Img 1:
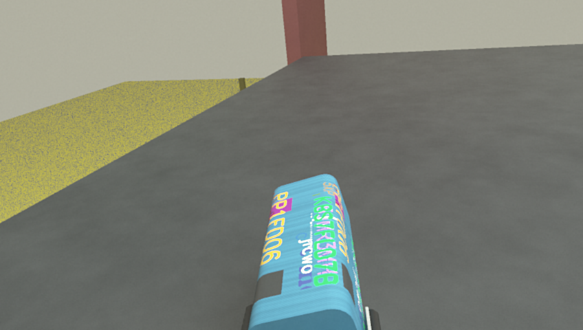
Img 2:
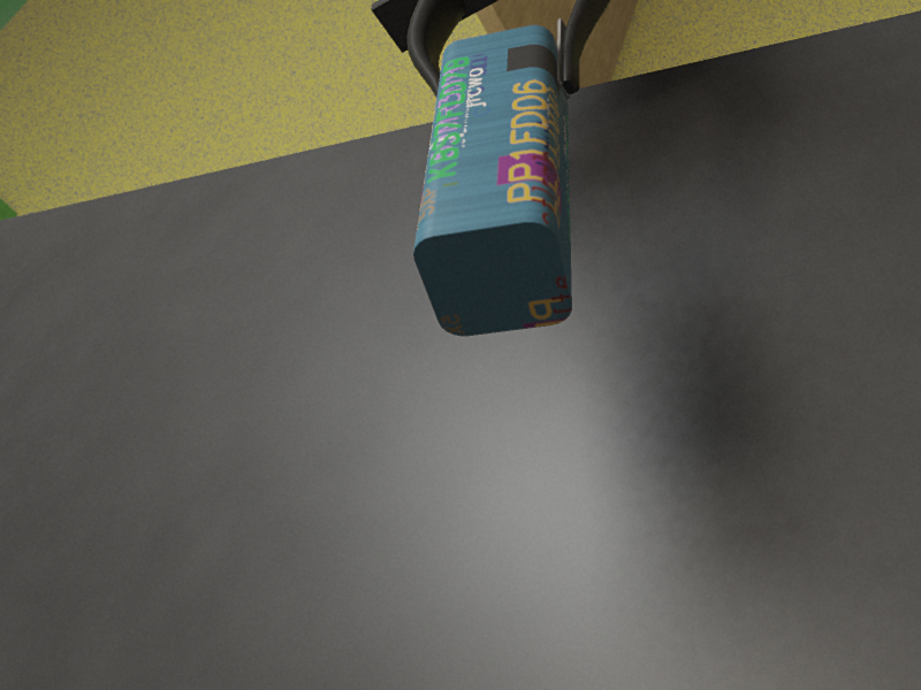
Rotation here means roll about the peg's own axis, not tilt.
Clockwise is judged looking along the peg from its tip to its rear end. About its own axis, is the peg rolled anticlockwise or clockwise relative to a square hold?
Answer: Clockwise
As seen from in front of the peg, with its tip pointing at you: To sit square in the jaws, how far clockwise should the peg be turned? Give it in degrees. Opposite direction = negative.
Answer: -18
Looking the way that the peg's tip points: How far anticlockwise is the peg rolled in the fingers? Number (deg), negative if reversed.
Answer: 18
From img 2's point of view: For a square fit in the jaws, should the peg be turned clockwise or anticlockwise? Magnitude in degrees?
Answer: Anticlockwise, 18 deg
